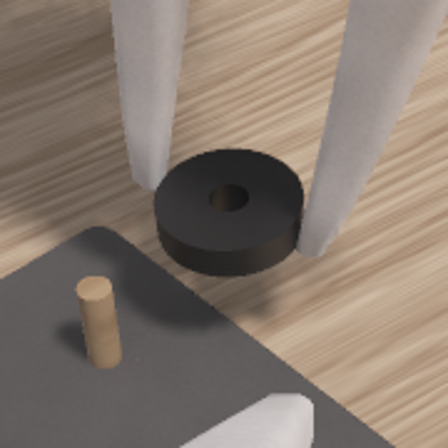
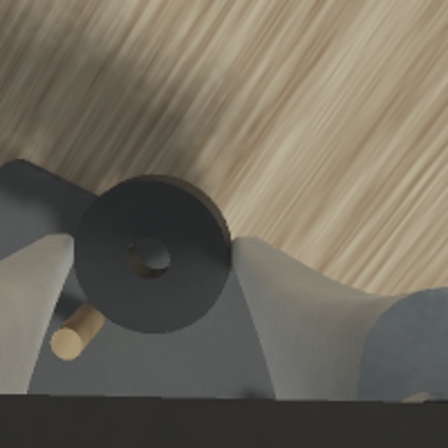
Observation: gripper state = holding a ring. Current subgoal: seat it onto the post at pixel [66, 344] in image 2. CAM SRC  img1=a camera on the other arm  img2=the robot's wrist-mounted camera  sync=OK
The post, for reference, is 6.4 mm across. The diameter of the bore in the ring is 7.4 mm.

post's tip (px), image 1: (94, 288)
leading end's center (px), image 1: (231, 225)
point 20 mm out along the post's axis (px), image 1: (80, 204)
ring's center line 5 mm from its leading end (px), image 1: (229, 205)
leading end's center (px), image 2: (156, 249)
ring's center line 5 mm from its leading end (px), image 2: (150, 255)
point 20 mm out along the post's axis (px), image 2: (33, 381)
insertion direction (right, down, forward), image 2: [0.22, -0.19, 0.96]
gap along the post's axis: 3.9 mm
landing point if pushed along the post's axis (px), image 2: (160, 244)
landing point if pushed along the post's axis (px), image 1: (232, 241)
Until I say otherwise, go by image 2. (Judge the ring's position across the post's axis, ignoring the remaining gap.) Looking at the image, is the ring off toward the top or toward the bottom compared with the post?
It's off toward the top of the image.
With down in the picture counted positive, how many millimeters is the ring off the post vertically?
-20.7 mm
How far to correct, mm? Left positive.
18.4 mm
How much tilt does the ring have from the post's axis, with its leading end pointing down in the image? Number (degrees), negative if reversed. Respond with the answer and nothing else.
-2
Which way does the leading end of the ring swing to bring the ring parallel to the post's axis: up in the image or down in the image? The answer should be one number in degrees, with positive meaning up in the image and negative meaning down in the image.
-2
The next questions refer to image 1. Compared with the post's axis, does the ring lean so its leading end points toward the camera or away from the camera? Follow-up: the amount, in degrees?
1° away
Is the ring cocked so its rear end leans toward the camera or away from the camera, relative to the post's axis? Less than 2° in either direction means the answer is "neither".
neither
